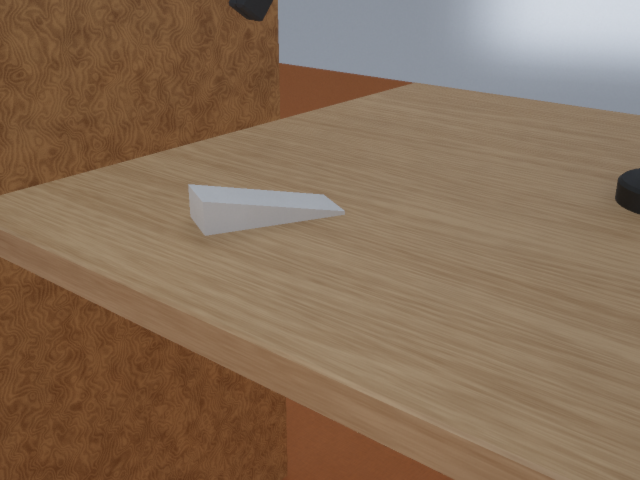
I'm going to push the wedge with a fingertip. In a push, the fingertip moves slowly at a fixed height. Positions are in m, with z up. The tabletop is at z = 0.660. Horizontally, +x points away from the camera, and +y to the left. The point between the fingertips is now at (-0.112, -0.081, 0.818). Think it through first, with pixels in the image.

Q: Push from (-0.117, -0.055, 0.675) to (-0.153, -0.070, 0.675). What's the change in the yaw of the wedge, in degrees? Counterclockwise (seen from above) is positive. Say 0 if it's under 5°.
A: Center of mass: (249, 207)
Path: (219, 188) to (233, 202)
Looking along the push, its line passes 0.013 m right of the center of mass.
Pushing on the right turns it counterclockwise.
Answer: 17
